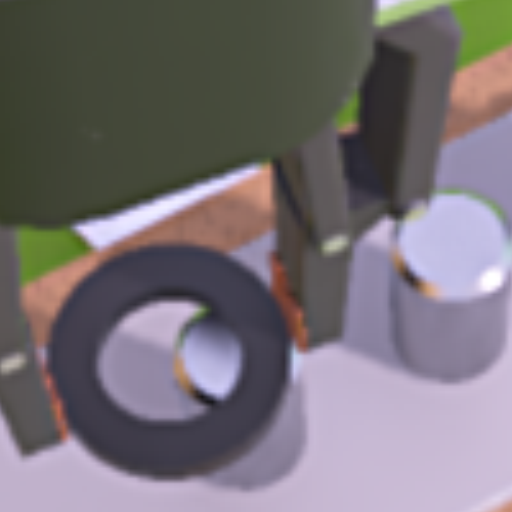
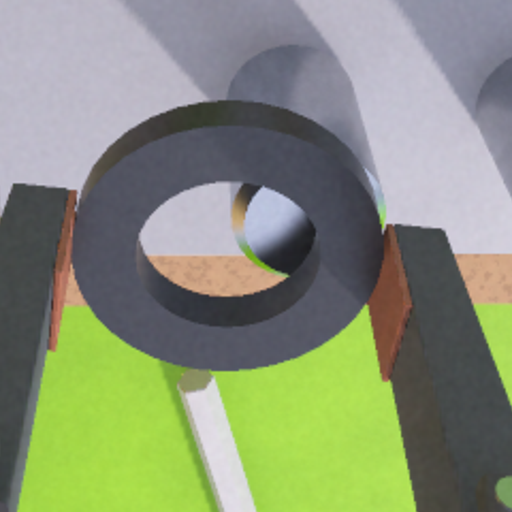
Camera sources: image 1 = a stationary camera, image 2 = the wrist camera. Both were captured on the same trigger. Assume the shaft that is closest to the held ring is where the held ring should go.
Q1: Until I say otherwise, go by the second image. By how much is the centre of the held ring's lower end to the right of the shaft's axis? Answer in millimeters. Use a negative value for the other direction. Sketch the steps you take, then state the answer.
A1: Leading end at (227, 228), shaft at (309, 224)
Gap along the axis ≈ 3.2 mm
Pushed straight on, it lands at (227, 216)
Its miss has a component of 81.3 px to the left
Scale that way ≈ 6.44 px/mm
Offset = 81.3 / 6.44 = 12.6 mm
Answer: -12.6
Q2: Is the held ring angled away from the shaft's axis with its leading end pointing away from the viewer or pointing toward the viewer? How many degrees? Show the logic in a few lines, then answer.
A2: If it were straight, the held ring would be seen about 35° from end-on
It's seen about 38° from end-on
Its rear end leans 38 - 35 = 3° away from the viewer, so its leading end points toward the viewer
Answer: toward, 3 degrees
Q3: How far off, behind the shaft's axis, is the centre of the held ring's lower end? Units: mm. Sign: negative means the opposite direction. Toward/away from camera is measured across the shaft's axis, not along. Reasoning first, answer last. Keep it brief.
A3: The second image: leading end at (227, 228), shaft at (309, 224)
The first image: leading end at (171, 367), shaft at (236, 350)
Let g be the gap along the axis, d the offset away from the second image's camera, and s the offset to the right in the second image
s ≈ -12.6 mm
In the second image it looks -1.3 mm out along the axis: 0.57 g + 0.82 d + 0.05 s = -1.3
In the first image it looks -1.6 mm out along the axis: 0.44 g - 0.79 d + 0.42 s = -1.6
Solving: g = 3.1 mm, d = -3.0 mm
Answer: -3.0
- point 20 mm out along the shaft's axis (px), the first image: (230, 303)
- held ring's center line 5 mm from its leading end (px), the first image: (169, 357)
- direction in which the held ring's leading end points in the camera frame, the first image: [-0.01, 0.43, 0.90]
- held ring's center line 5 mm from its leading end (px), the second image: (228, 249)
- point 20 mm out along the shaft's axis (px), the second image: (322, 306)
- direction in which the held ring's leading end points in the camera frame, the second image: [-0.04, -0.52, 0.86]
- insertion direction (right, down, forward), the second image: [-0.05, -0.47, 0.88]
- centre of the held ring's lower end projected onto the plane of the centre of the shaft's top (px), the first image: (172, 374)
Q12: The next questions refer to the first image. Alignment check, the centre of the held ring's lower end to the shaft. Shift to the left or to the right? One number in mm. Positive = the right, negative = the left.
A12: +12.6
